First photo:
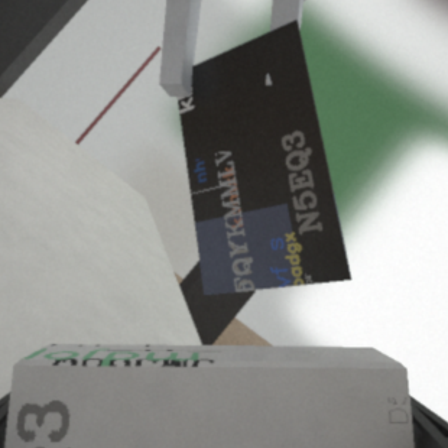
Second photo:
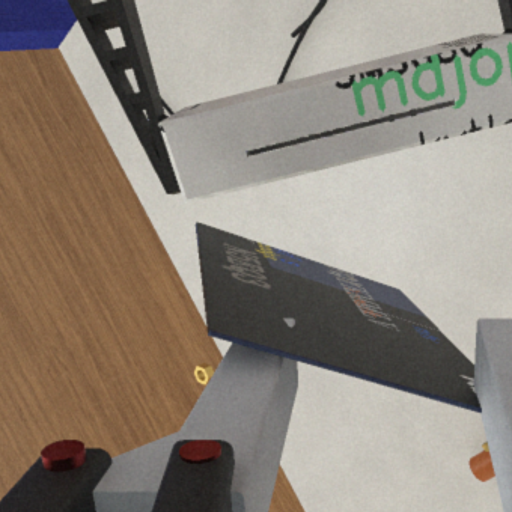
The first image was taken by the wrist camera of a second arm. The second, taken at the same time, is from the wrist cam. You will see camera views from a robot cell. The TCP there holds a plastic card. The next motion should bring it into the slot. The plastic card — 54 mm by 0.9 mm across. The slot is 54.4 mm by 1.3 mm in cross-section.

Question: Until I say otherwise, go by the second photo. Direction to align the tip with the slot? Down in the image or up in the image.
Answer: up

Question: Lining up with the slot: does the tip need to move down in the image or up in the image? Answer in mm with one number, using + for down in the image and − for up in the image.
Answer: -29.8

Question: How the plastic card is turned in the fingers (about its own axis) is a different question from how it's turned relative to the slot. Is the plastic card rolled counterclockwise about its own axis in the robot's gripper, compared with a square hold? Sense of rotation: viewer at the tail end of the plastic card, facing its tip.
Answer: no

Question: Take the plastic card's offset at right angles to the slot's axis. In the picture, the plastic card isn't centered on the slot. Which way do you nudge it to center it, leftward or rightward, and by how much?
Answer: Rightward, 13.5 mm

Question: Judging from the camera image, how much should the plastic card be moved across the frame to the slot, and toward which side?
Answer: 13.5 mm toward the right

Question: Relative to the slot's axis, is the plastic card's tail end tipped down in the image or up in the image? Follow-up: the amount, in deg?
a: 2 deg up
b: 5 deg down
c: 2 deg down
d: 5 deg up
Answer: a

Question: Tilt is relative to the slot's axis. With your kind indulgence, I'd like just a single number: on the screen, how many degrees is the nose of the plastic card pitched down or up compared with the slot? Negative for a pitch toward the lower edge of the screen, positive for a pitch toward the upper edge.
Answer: -2°

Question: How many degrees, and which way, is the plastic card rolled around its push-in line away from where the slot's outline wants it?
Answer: 35° clockwise.

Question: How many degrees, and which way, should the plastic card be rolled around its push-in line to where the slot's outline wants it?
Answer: 35° counterclockwise.

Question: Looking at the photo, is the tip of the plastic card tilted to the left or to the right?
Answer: To the left.

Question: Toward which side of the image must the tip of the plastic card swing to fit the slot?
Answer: Right
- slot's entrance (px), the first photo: (209, 351)
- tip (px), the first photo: (271, 288)
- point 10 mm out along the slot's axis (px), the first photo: (210, 310)
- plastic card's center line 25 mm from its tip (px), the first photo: (258, 212)
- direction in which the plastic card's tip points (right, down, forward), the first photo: [0.15, 0.96, -0.22]
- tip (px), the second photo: (301, 258)
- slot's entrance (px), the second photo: (350, 128)
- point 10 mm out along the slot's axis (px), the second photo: (352, 132)
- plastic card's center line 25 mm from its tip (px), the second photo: (317, 283)
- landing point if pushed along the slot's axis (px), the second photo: (302, 244)
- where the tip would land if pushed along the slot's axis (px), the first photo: (272, 334)

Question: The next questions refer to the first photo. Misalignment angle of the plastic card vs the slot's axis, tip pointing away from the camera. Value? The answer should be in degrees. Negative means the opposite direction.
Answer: 1
